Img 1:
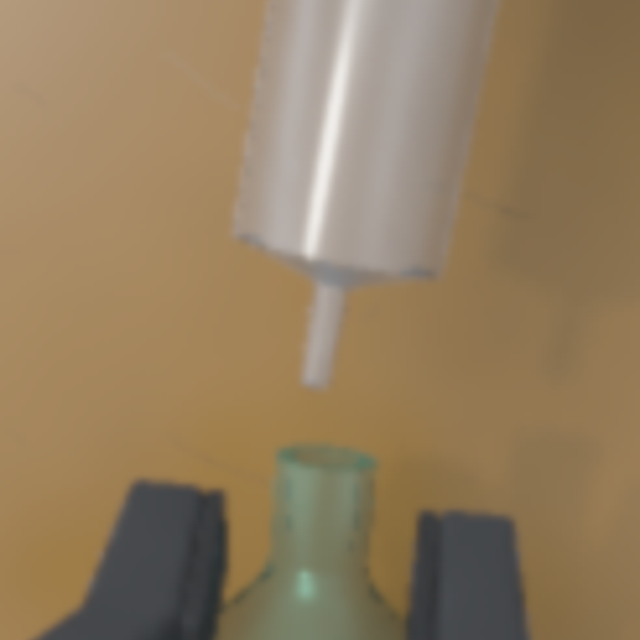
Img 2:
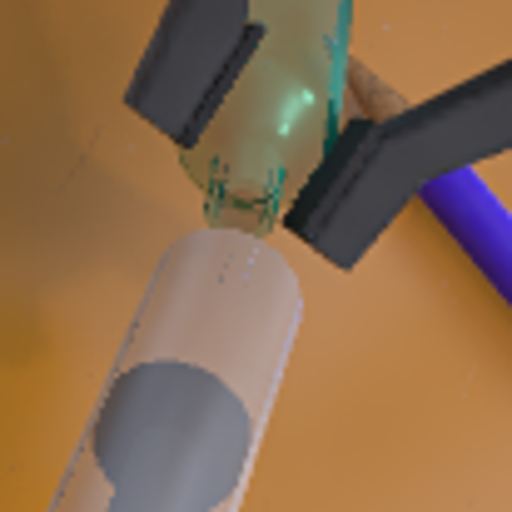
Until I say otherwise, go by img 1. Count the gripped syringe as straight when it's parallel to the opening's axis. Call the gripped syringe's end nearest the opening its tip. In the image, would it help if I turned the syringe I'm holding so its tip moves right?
Yes
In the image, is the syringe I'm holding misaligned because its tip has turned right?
No
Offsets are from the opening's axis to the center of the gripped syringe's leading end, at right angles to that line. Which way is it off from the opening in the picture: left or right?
Left
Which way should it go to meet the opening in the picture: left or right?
Right
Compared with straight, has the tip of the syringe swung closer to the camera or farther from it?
closer
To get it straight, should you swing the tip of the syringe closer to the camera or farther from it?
farther
